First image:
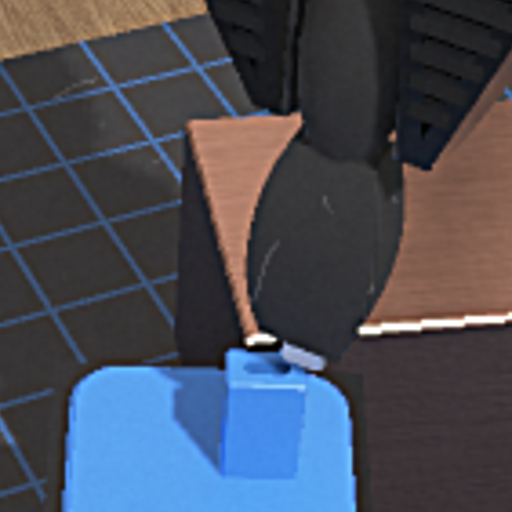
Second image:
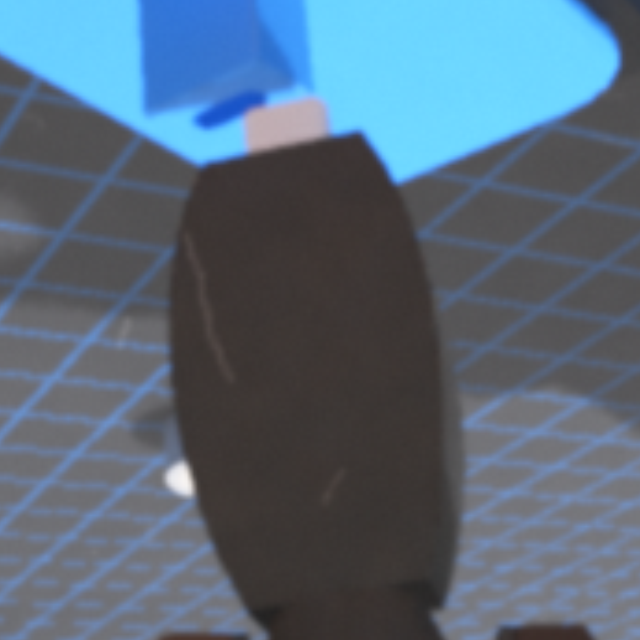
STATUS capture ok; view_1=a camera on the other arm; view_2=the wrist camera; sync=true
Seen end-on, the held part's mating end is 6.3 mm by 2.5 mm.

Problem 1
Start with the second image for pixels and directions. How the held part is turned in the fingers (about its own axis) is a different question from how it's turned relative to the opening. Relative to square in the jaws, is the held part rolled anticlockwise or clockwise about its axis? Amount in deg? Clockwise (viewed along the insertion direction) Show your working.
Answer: Across its leading end, its midline runs from (243, 120) to (327, 102)
Square in the fingers, that would run from (241, 116) to (328, 106)
So it's rolled about 10° anticlockwise
Final answer: anticlockwise, 10°
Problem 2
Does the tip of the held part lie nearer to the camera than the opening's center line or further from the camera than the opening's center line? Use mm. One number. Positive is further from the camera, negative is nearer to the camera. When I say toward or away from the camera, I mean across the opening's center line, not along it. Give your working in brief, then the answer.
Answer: The second image: leading end at (285, 111), opening at (229, 110)
The first image: leading end at (303, 360), opening at (267, 368)
Let g be the gap along the axis, d the offset away from the second image's camera, and s the offset to the right in the second image
s ≈ 4.0 mm
In the second image it looks 0.3 mm out along the axis: 0.85 g + 0.52 d - 0.01 s = 0.3
In the first image it looks 1.6 mm out along the axis: 0.72 g - 0.6 d - 0.35 s = 1.6
Solving: g = 2.0 mm, d = -2.6 mm
Final answer: -2.6
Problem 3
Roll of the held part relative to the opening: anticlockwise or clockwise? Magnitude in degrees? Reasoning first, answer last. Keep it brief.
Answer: Across its leading end, its midline runs from (243, 120) to (327, 102)
Matched to the opening, that would run from (251, 128) to (319, 93)
So it's rolled about 24° clockwise
Final answer: clockwise, 24°
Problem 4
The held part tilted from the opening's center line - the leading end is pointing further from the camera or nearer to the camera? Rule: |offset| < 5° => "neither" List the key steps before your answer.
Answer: Leading end at (285, 111)
30 mm back along its center line: (334, 503)
If it were straight, that would be at (320, 510)
The difference has a component of 5.9 px nearer to the camera
At about 4.83 px/mm, that's 5.9 / 4.83 = 1.2 mm
Its rear end leans asin(1.2 / 30) = 2° that way, so its leading end points further from the camera
Final answer: neither
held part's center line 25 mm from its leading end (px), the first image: (329, 217)
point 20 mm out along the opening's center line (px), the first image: (278, 258)
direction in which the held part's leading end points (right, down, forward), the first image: [-0.12, 0.65, 0.75]
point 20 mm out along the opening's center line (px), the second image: (247, 360)
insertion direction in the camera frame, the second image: [-0.10, -0.90, 0.42]
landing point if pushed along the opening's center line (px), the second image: (282, 87)
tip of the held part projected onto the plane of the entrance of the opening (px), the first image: (301, 370)
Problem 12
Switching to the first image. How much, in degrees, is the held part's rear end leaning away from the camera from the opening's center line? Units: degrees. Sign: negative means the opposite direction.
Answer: +1
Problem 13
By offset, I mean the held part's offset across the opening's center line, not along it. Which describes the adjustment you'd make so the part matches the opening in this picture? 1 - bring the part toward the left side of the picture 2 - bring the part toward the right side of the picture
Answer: 1
